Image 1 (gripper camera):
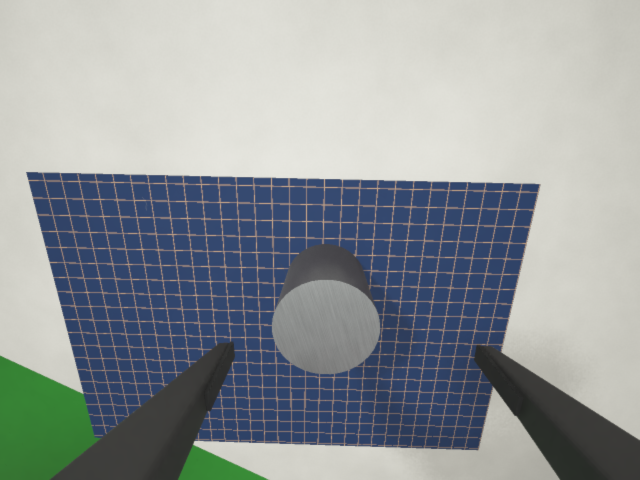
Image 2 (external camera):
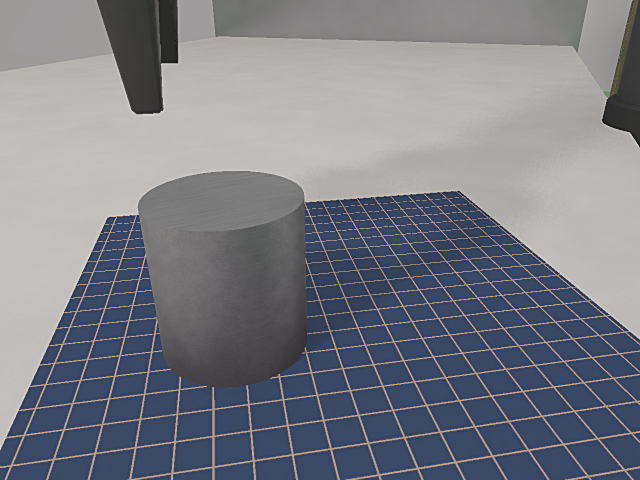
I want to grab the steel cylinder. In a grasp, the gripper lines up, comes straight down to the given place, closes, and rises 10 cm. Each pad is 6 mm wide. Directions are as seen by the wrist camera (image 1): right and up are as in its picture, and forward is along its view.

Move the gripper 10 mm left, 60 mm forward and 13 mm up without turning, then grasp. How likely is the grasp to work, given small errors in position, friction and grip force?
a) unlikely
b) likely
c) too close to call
c

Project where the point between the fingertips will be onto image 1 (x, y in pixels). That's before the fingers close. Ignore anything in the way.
(323, 283)

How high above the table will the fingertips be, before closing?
25 mm

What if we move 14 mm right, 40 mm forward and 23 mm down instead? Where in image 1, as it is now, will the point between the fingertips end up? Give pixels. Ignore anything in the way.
(373, 366)

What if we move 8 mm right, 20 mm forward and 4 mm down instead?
(368, 341)

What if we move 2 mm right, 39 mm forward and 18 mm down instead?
(348, 357)

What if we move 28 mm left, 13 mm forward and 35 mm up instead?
(276, 244)
